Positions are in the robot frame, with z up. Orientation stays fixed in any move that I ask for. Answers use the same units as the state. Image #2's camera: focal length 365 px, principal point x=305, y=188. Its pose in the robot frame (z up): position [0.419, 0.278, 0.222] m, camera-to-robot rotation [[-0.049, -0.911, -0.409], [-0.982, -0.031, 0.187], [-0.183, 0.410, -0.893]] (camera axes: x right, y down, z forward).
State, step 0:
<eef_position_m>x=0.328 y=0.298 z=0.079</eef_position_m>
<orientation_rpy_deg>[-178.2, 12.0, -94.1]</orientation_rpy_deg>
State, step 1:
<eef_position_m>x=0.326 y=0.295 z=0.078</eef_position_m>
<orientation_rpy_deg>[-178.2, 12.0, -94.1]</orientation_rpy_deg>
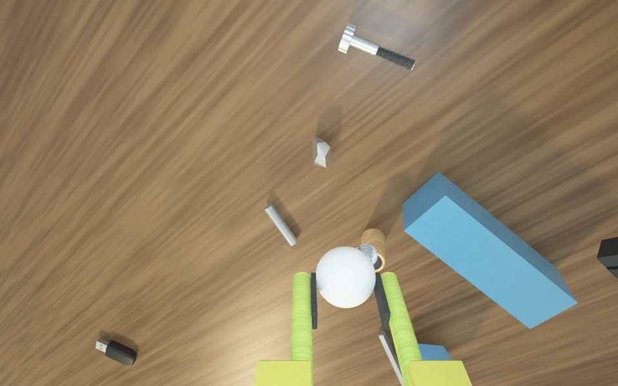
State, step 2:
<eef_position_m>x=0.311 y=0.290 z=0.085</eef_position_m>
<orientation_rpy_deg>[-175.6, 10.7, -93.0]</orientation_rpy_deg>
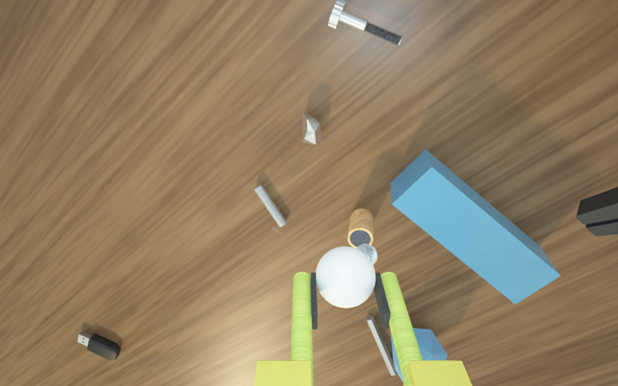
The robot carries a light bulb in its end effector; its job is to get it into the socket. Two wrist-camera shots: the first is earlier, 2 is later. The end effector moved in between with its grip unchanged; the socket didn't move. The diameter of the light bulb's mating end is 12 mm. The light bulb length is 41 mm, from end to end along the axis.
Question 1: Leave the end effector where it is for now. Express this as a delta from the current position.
x=0.000 y=0.000 z=0.000
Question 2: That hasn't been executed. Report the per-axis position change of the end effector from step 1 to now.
x=-0.015 y=-0.005 z=0.007
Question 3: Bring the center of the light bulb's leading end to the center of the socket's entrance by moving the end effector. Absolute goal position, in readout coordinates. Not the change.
x=0.298 y=0.295 z=0.051
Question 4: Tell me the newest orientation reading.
[-175.6, 10.7, -93.0]
